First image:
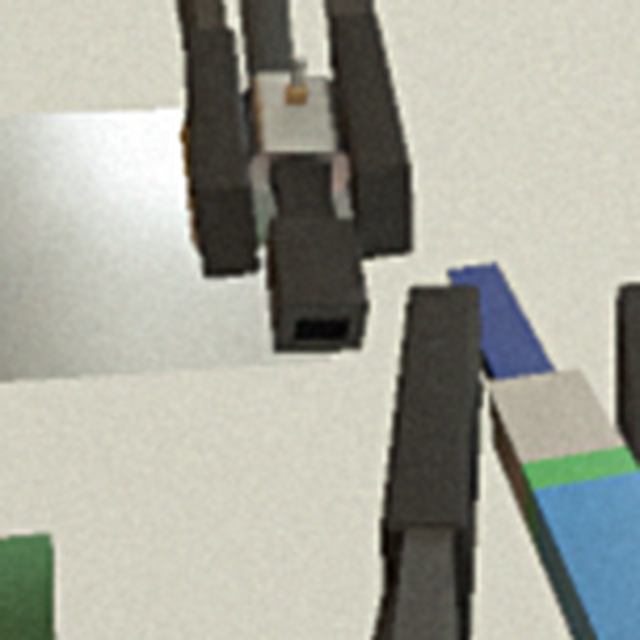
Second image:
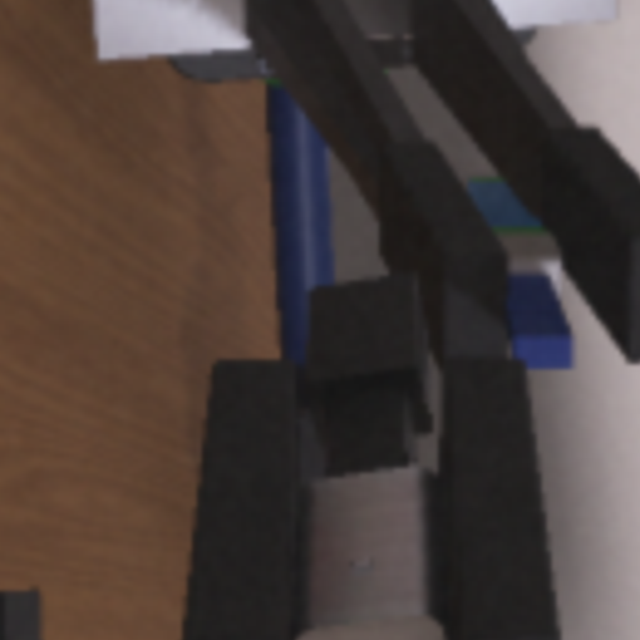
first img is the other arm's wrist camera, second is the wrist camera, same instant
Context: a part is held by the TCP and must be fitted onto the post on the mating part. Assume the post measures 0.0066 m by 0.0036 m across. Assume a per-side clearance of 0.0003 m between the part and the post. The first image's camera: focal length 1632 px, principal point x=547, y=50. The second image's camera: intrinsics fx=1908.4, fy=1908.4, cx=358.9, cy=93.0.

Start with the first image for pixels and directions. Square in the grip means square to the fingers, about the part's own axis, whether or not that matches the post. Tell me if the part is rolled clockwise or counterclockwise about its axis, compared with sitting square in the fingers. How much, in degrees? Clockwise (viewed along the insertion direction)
Counterclockwise, 10°
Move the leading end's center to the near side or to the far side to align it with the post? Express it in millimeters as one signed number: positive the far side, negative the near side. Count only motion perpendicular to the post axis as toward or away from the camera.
-1.2
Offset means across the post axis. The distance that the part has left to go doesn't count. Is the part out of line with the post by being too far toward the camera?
No
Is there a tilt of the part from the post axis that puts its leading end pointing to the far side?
Yes
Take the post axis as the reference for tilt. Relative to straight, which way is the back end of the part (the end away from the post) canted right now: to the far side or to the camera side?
Camera side
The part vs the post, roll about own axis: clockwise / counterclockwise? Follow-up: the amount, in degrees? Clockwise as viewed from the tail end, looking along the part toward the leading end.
Counterclockwise, 10°
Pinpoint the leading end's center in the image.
x=321, y=330
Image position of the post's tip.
x=473, y=278
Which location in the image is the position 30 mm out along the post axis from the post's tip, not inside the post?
x=436, y=204
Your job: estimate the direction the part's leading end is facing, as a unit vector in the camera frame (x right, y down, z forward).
[0.21, 0.59, -0.78]
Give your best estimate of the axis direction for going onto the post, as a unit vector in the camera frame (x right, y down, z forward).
[0.22, 0.23, -0.95]
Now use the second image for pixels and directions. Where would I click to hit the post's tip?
x=544, y=354
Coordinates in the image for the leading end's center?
x=368, y=310
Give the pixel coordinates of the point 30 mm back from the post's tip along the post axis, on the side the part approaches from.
x=567, y=428
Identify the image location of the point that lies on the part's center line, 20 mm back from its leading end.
x=369, y=427
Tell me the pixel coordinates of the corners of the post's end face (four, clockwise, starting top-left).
x=515, y=338, x=574, y=338, x=574, y=370, x=515, y=369
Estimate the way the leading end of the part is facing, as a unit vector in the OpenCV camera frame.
[0.00, -0.48, 0.88]
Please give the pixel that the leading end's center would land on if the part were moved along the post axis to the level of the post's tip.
x=369, y=303
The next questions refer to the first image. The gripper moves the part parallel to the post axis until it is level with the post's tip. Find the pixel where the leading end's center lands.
x=324, y=342
